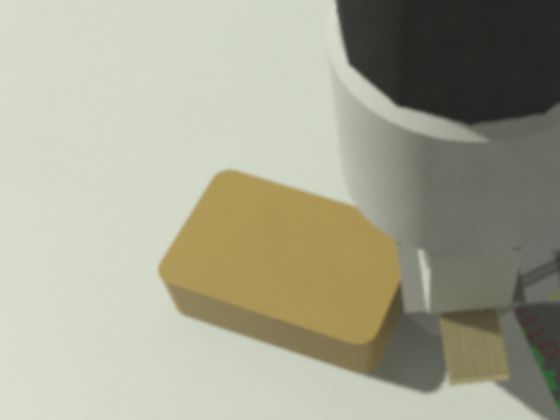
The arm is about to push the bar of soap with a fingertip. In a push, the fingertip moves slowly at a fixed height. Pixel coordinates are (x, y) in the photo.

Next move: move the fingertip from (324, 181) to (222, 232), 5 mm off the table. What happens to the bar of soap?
It slides, and turns counterclockwise by about 35° (seen from above).
